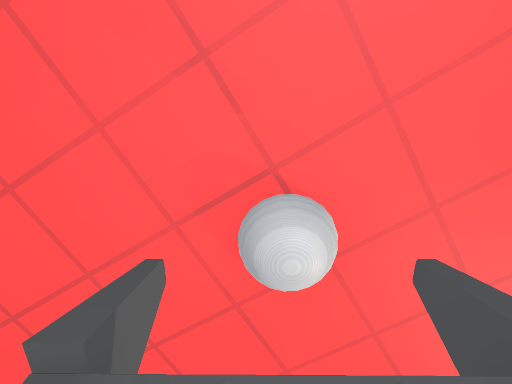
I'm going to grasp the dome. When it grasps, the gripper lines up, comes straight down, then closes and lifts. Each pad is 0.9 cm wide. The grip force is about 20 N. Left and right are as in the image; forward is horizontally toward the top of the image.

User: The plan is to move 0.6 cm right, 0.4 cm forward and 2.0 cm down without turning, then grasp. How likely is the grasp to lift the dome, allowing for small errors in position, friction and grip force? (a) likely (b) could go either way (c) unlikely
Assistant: c
